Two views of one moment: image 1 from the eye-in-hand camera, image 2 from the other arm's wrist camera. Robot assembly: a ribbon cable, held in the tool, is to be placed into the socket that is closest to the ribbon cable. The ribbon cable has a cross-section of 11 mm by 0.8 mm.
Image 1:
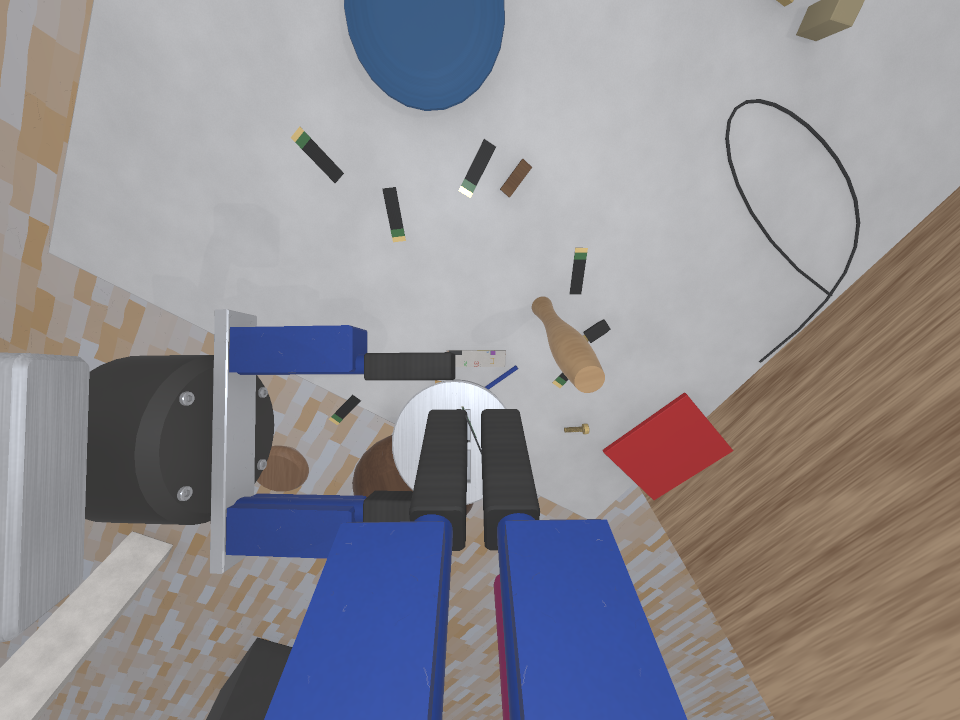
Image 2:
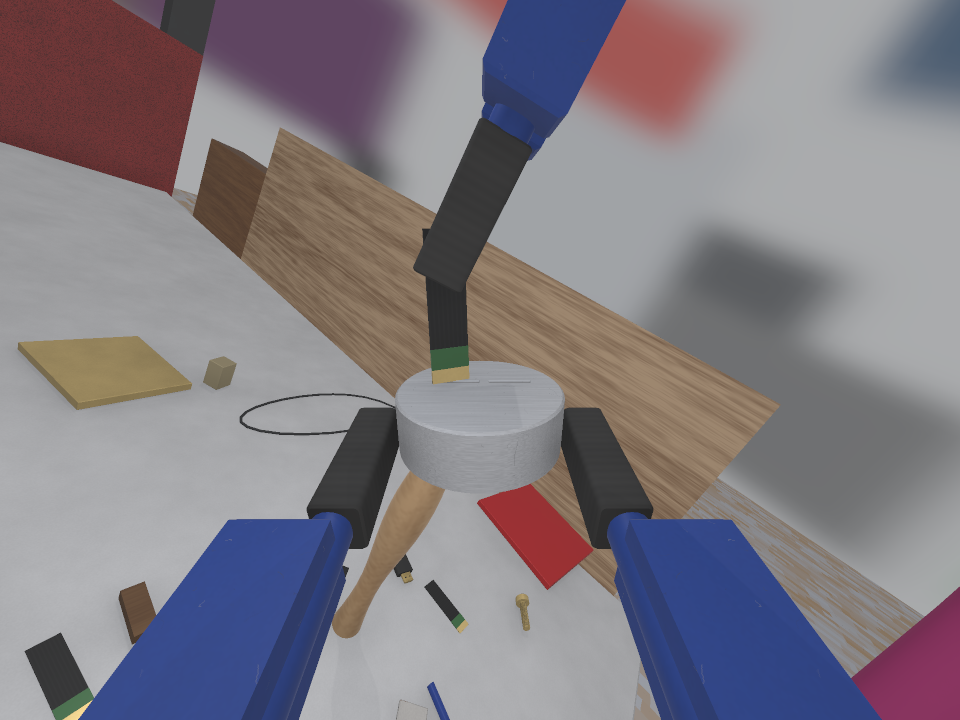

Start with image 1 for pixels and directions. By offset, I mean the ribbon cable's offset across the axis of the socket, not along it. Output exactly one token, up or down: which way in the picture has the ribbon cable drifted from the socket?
up
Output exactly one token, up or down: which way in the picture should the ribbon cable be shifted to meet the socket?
down
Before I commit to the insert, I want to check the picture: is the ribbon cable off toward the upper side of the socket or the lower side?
It's off toward the upper side in the picture.
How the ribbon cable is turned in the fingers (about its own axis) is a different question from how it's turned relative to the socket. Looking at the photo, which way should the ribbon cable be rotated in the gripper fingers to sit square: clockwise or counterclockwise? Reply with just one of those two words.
clockwise
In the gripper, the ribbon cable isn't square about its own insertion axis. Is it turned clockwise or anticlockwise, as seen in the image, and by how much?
anticlockwise, 23°
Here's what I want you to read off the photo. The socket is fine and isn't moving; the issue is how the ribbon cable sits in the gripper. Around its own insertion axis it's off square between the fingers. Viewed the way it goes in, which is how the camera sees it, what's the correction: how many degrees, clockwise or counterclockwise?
23 degrees clockwise
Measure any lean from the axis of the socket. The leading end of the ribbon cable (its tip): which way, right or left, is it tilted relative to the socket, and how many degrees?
Left, 3°
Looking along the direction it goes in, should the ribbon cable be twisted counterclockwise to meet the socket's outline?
No.
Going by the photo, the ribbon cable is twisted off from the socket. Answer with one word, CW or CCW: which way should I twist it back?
CW
